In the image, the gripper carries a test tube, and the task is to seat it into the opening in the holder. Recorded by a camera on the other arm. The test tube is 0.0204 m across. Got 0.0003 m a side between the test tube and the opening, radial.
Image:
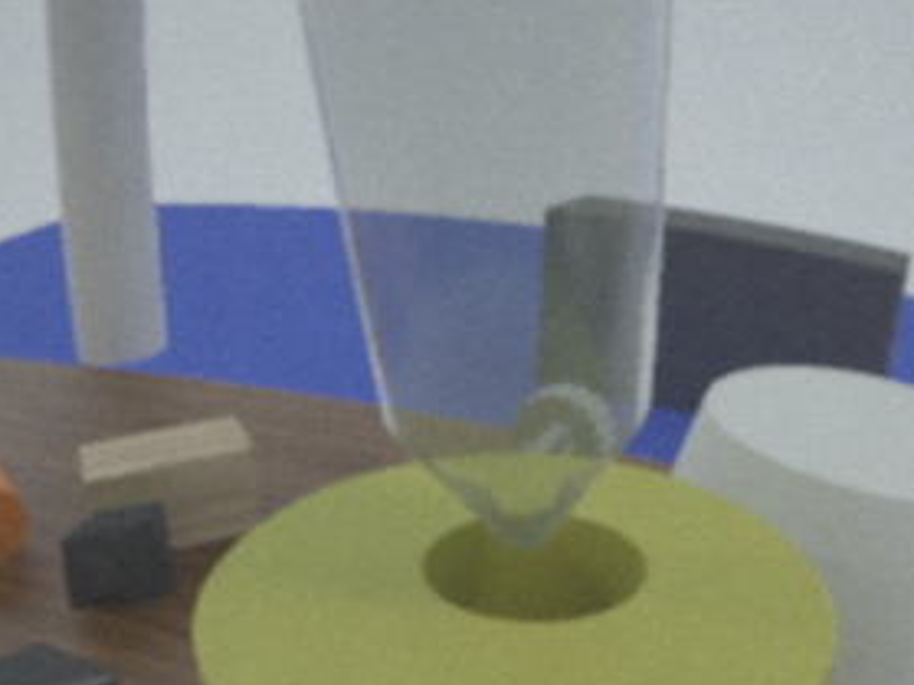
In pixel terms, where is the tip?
(524, 527)

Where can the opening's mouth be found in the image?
(534, 562)

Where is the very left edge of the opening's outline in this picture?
(421, 562)

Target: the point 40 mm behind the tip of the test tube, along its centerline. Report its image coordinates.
(498, 145)

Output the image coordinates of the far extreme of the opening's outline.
(534, 512)

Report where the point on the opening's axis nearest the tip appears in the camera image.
(534, 523)

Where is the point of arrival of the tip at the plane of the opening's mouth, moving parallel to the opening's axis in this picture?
(524, 566)

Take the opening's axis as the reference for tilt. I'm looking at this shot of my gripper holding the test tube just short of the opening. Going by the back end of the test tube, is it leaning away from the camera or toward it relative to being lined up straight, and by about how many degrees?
Toward the camera, 26°

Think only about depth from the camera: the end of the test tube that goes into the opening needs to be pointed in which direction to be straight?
Toward the camera

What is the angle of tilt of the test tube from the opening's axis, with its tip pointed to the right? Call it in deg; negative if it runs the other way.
+2

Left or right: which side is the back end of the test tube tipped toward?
Left
